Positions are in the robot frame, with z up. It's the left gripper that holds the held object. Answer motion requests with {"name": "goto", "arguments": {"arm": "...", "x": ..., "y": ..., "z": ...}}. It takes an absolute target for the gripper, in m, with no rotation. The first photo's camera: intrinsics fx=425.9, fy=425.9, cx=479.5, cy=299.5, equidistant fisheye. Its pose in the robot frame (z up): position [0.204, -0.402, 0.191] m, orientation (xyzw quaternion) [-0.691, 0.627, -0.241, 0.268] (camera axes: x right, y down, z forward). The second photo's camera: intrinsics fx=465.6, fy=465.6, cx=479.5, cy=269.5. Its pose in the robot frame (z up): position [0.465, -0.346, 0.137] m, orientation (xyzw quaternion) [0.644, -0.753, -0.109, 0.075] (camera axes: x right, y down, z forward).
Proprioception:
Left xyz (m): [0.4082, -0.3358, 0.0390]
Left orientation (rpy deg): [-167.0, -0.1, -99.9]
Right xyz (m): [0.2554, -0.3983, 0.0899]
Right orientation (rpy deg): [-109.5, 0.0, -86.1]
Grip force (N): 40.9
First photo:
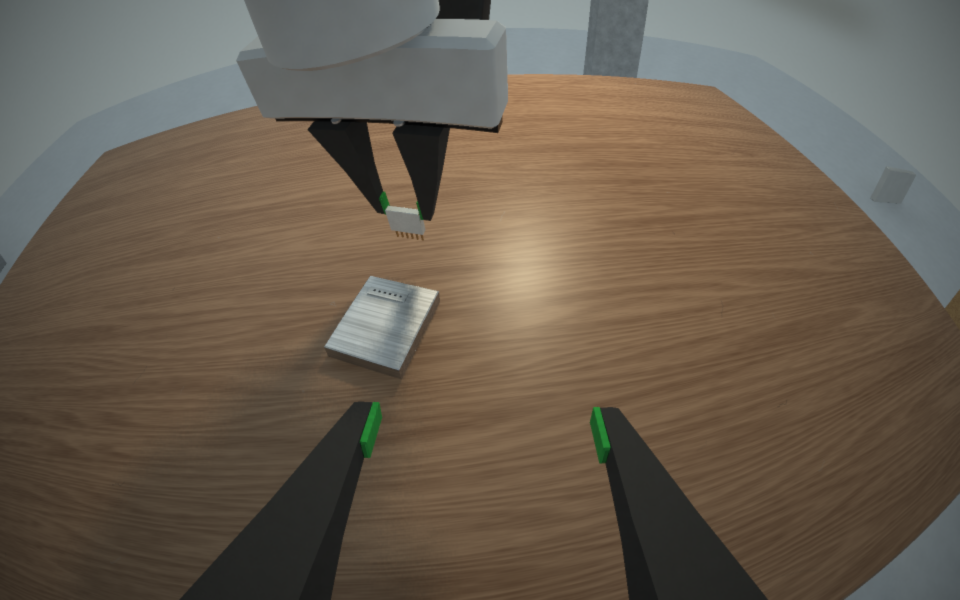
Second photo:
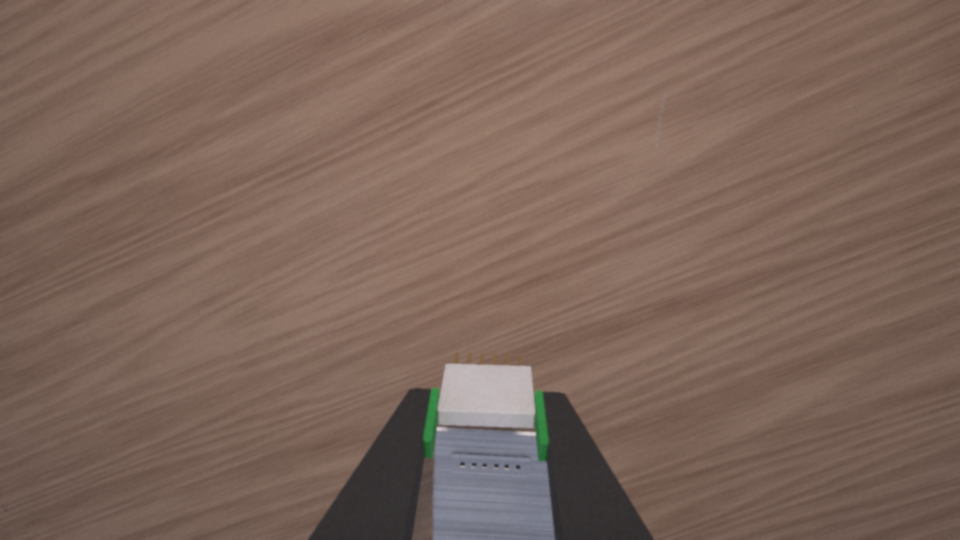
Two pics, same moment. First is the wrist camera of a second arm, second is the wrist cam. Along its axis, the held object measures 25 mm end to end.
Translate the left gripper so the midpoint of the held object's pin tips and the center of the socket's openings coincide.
{"name": "goto", "arguments": {"arm": "left", "x": 0.3665, "y": -0.3298, "z": 0.0309}}
